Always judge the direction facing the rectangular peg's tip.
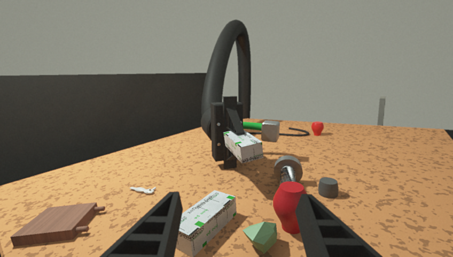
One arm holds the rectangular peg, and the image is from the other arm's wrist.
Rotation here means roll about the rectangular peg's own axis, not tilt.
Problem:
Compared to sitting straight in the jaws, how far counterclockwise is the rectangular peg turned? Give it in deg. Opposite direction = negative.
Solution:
8
